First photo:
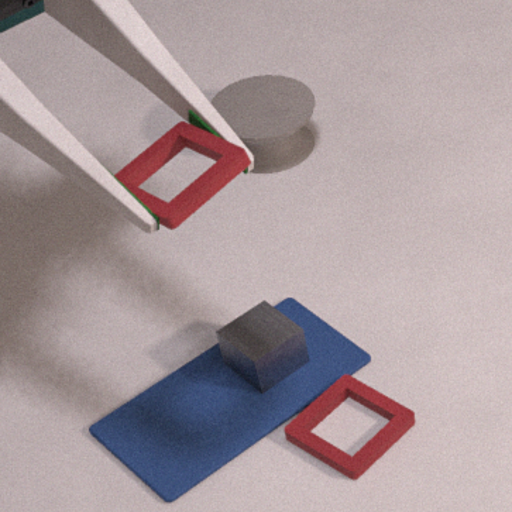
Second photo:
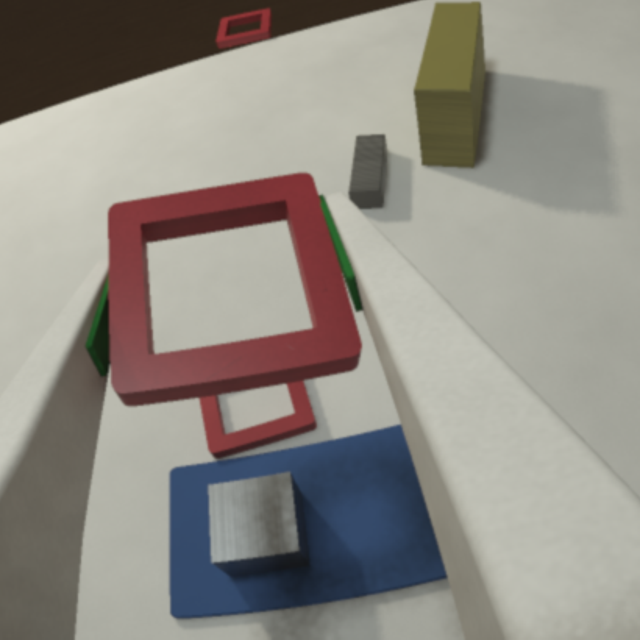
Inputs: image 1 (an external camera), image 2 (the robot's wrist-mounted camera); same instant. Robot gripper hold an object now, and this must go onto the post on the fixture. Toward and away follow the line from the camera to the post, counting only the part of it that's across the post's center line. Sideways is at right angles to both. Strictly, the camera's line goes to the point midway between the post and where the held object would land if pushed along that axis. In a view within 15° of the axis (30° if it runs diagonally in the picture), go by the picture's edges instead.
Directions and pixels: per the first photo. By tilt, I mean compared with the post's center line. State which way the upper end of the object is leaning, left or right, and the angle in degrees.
Left, 13 degrees

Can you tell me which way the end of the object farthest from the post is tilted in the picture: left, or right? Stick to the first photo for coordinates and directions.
Left

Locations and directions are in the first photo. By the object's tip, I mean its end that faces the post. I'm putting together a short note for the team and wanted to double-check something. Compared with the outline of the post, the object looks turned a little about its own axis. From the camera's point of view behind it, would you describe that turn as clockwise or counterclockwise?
Counterclockwise

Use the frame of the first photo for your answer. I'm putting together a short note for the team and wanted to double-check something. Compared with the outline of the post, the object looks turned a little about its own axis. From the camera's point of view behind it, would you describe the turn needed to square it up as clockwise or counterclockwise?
Clockwise

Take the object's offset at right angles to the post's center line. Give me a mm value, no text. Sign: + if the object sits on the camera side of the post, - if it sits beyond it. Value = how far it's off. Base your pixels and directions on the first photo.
15

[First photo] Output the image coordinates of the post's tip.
(259, 330)

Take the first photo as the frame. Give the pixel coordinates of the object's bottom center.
(180, 180)

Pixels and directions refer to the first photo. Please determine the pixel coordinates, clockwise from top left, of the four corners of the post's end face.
(215, 331), (264, 300), (303, 329), (254, 362)

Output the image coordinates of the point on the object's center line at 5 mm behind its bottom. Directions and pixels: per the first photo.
(174, 169)

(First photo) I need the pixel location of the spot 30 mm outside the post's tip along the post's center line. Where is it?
(245, 274)

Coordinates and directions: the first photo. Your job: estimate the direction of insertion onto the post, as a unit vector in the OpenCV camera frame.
[0.00, 0.67, 0.74]

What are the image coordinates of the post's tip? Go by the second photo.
(251, 517)

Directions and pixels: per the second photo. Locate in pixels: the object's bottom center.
(225, 291)

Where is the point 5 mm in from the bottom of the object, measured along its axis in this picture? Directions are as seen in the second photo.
(222, 274)

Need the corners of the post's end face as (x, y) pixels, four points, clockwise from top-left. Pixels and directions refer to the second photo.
(208, 485), (290, 471), (299, 550), (211, 562)

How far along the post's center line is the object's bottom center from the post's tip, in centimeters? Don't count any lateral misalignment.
9.0 cm

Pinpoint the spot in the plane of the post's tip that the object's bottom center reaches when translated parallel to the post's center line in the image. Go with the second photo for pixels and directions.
(316, 485)

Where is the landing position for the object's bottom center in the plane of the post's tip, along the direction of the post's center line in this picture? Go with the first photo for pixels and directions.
(230, 364)

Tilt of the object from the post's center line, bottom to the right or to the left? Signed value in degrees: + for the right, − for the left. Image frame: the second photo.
-6
